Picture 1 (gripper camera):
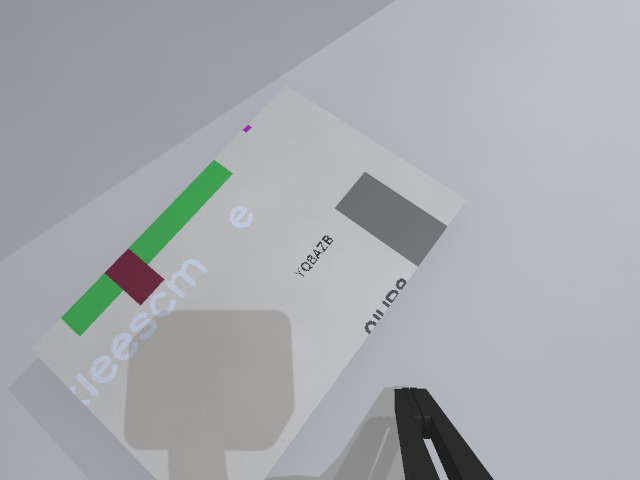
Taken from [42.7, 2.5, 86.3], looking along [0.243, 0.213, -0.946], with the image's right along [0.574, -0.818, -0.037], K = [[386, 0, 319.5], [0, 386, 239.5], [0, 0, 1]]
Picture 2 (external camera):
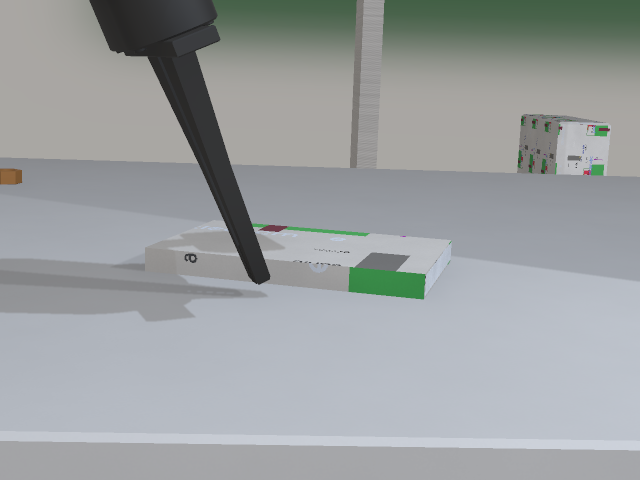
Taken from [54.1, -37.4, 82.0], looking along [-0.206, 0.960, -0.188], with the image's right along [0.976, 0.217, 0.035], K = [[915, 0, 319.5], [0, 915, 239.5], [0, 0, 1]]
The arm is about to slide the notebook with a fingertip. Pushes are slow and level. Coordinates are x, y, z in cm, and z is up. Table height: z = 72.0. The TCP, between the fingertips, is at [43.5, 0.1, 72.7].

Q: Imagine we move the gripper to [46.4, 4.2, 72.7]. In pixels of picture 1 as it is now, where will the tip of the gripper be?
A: [354, 257]

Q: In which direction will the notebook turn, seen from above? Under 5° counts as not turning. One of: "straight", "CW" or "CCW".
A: CCW
